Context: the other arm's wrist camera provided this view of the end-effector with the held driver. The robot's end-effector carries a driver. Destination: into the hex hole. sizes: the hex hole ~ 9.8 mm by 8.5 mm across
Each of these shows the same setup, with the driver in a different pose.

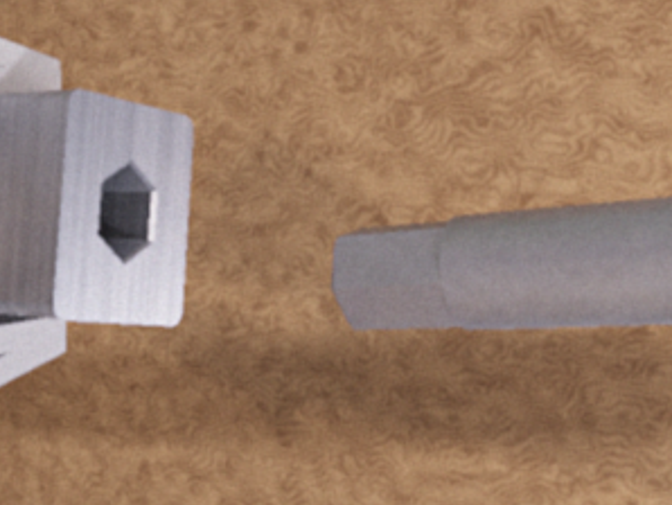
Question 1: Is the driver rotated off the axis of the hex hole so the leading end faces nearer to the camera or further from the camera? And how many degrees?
1° nearer

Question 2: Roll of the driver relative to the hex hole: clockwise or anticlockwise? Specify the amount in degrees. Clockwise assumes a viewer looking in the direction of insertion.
16° clockwise
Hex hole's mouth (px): [128, 212]
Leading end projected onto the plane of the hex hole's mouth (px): [141, 264]
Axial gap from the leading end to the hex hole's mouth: 22.9 mm

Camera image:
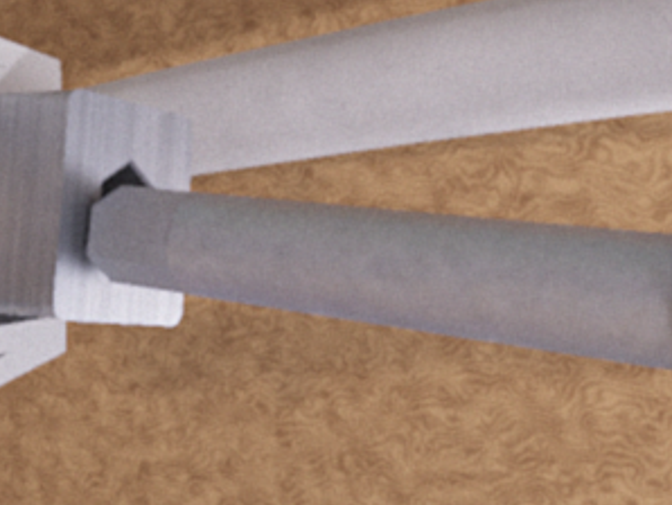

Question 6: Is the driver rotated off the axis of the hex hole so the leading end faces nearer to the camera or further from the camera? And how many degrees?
0°

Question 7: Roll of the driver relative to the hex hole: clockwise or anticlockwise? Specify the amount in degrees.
0°
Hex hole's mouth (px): [128, 212]
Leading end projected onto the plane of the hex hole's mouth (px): [106, 233]
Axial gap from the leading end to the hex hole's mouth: 0.7 mm

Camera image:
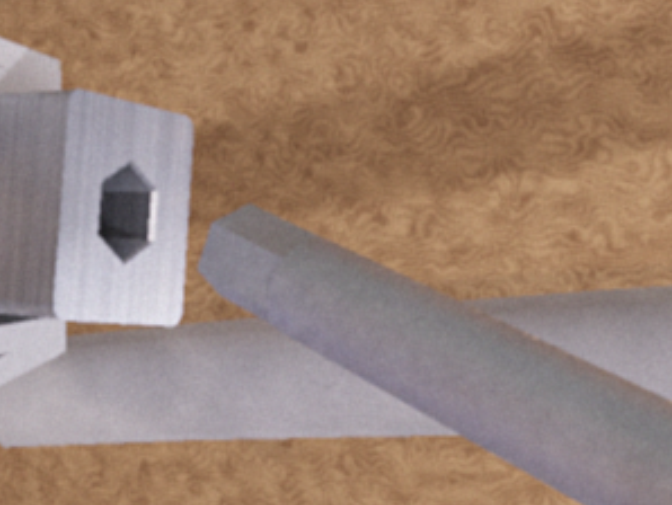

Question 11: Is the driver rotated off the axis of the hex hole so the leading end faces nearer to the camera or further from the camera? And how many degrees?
12° further

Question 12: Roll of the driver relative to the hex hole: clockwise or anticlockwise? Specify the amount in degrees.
2° anticlockwise
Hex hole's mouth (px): [128, 212]
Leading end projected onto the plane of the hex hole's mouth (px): [152, 243]
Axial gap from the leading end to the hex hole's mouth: 9.2 mm

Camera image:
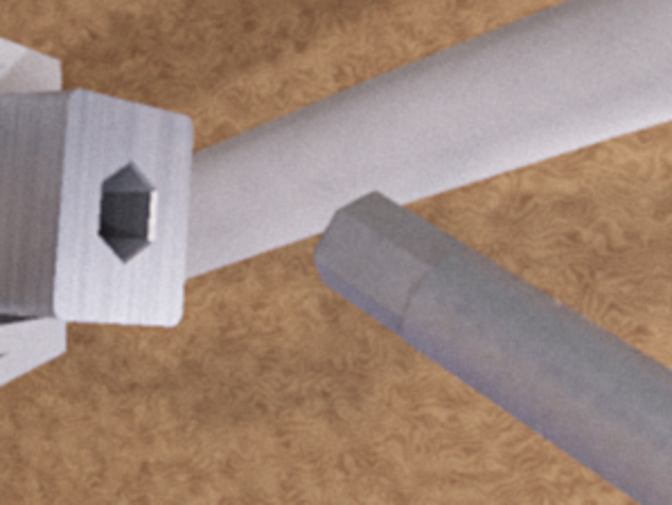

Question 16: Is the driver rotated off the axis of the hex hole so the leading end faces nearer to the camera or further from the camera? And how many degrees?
1° further

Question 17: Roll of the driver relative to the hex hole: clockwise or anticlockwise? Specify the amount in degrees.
0°
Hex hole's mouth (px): [128, 212]
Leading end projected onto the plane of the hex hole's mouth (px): [132, 225]
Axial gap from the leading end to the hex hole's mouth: 22.9 mm
